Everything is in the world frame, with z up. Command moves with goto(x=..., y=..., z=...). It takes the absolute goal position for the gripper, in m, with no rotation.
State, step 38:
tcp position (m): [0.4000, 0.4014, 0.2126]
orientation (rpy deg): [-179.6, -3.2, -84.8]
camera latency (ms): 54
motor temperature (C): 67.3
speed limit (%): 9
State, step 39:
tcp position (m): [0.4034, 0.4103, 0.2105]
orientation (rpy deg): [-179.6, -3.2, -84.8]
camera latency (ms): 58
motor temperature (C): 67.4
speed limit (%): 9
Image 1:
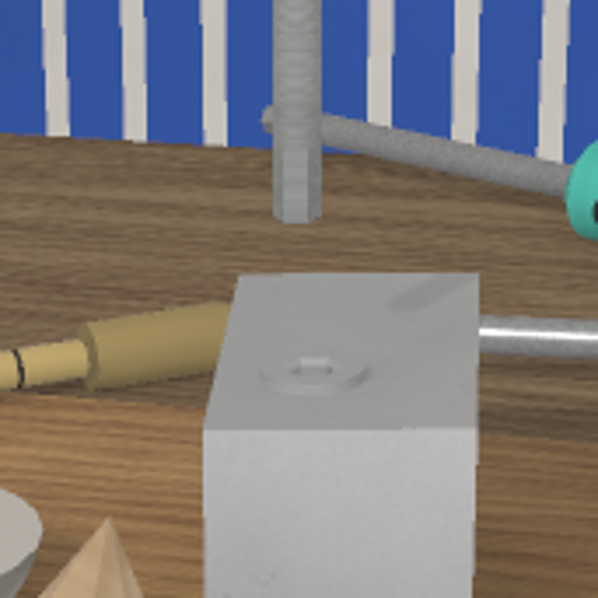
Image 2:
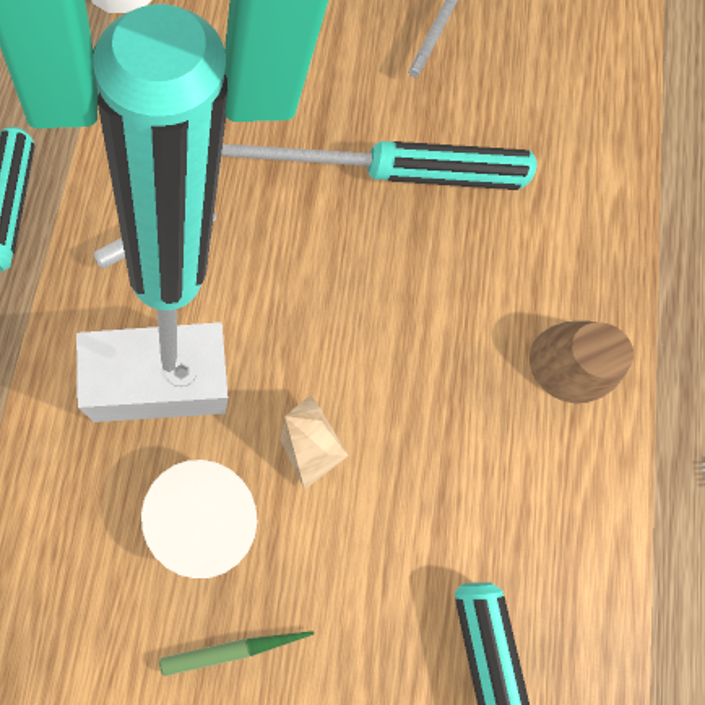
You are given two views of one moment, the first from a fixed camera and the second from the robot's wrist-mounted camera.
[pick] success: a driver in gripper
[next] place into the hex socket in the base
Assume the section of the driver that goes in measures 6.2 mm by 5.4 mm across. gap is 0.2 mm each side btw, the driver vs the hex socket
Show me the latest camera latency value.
58 ms
